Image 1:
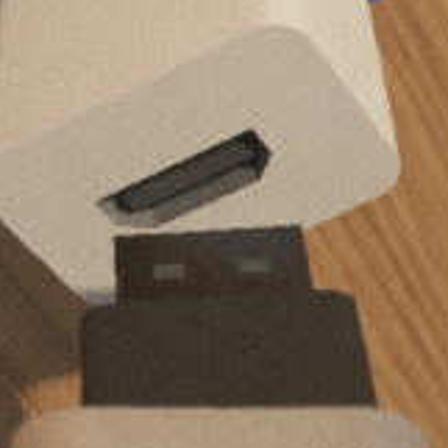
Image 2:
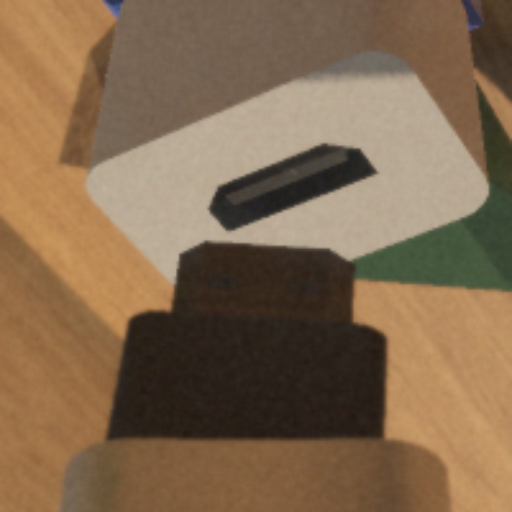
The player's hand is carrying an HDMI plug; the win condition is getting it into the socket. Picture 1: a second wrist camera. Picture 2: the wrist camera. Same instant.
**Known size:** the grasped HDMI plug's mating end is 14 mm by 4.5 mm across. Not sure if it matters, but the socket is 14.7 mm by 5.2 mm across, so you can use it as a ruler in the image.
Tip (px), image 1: (207, 249)
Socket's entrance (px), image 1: (188, 185)
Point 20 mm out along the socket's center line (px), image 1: (195, 382)
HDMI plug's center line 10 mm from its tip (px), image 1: (219, 348)
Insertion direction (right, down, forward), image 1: [-0.04, -0.54, 0.84]
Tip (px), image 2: (267, 261)
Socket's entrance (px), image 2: (285, 184)
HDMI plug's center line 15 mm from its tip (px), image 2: (250, 416)
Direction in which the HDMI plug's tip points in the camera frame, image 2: [0.09, -0.61, 0.79]
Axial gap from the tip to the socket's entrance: 0.008 m
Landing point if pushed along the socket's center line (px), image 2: (270, 191)
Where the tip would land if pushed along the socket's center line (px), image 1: (204, 177)

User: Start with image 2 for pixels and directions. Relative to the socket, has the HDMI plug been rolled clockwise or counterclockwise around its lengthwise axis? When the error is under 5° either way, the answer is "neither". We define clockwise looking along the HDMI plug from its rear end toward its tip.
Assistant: Clockwise

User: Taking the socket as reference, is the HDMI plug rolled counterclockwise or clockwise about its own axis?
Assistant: Clockwise

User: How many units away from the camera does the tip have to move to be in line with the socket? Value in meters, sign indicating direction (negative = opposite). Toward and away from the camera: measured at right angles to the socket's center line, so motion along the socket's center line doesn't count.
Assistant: -0.001

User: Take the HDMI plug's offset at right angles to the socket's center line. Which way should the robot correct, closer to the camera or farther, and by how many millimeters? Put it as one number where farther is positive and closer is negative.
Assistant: -1 mm

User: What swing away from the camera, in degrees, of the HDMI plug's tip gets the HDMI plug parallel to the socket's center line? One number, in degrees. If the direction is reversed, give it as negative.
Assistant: 2

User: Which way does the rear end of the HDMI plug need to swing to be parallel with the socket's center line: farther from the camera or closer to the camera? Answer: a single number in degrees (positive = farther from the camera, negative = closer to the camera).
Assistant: -2

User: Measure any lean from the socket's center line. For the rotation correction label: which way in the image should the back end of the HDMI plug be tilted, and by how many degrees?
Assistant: Right, 3°

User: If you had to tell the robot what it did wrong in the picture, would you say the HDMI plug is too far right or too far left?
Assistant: I'd say it's too far left.

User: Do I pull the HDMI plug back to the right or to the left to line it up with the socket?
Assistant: right
